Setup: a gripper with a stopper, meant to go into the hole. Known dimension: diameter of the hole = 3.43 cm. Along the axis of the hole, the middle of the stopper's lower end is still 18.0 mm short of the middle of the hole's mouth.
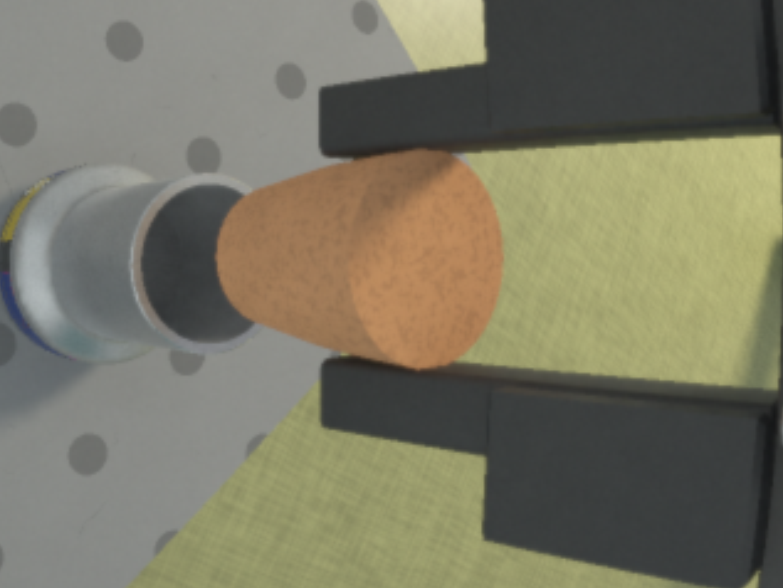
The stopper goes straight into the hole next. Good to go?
Not yet. Shift the stopper 2 mm down in the image and 4 mm closer to the camera. Then slide it straight in.
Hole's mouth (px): (212, 263)
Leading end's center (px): (275, 256)
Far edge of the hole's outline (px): (278, 263)
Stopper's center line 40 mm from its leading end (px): (417, 258)
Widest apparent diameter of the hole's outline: 160 px
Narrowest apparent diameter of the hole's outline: 137 px
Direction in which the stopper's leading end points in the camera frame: [-0.52, -0.03, 0.85]
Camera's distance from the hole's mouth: 19.2 cm
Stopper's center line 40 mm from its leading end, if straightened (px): (416, 254)
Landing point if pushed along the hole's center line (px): (227, 256)
